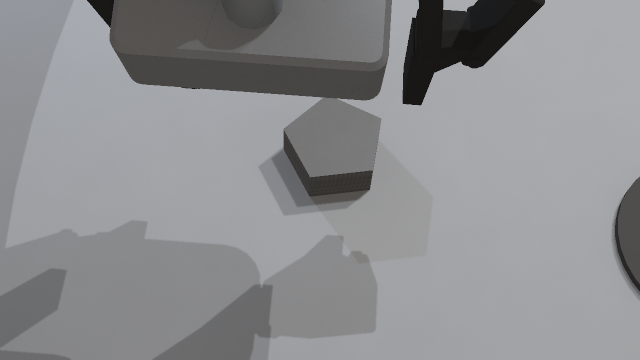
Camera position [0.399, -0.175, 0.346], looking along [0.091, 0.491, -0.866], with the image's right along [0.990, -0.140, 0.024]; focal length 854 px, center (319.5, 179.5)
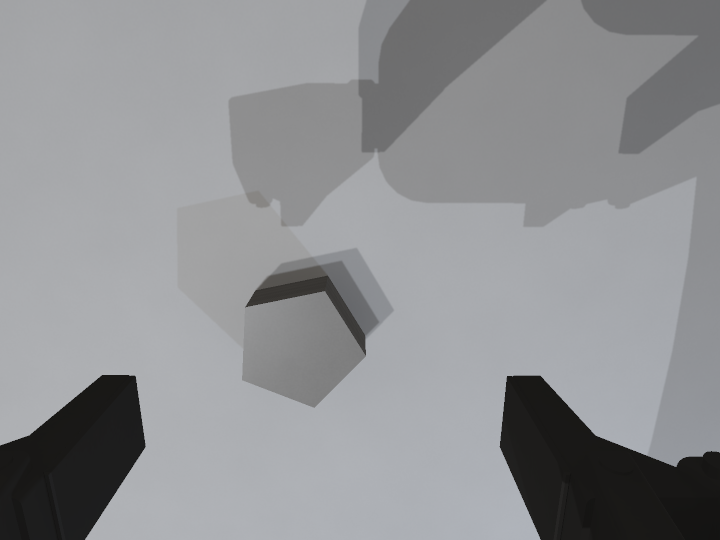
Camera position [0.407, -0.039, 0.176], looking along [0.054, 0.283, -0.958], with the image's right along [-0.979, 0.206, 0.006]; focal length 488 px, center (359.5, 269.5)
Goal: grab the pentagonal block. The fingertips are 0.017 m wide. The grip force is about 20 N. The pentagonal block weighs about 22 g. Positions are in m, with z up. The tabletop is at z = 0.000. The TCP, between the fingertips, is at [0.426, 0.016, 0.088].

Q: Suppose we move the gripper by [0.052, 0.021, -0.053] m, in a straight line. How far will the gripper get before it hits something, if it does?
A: All the way

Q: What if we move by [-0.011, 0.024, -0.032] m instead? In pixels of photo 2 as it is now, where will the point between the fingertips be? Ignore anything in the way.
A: [387, 414]

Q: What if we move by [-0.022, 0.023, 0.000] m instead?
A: [445, 484]
